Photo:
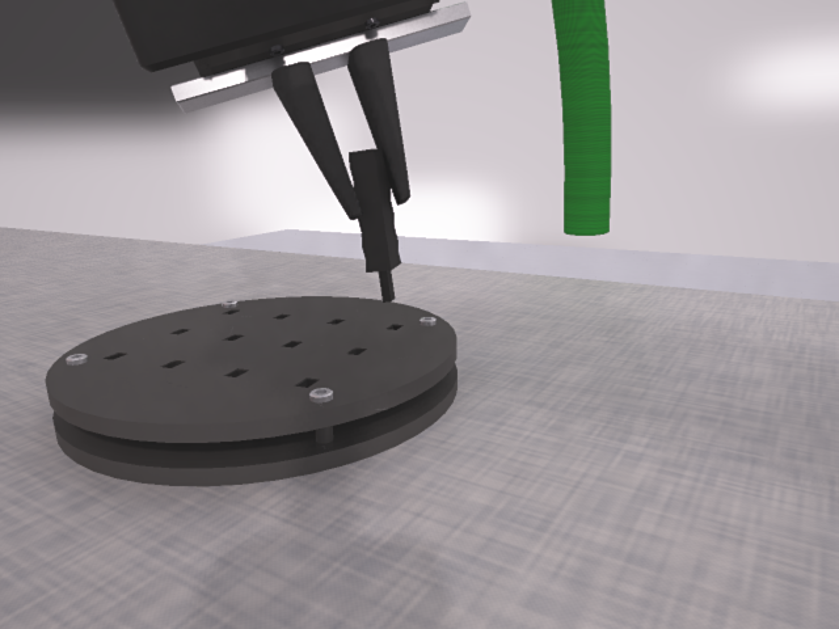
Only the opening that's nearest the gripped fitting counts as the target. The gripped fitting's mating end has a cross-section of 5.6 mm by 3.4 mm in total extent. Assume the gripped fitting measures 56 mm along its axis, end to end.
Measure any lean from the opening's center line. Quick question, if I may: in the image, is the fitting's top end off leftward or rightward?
It is off 6° leftward.
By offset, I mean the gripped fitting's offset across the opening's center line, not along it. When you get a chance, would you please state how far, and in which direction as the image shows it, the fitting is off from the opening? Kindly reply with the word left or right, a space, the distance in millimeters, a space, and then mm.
left 1.7 mm
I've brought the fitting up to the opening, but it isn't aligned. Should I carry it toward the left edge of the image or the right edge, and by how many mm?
The right edge, 1.7 mm
